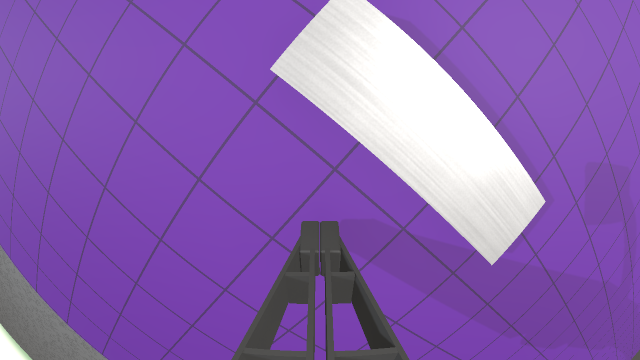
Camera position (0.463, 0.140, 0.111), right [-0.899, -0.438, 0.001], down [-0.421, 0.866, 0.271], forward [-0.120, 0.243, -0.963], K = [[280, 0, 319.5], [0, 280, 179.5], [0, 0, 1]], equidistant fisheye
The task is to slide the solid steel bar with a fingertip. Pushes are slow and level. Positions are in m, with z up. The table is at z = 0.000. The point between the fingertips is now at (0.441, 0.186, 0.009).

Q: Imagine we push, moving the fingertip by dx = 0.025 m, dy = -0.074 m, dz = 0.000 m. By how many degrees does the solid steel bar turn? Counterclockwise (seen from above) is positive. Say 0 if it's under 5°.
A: -27
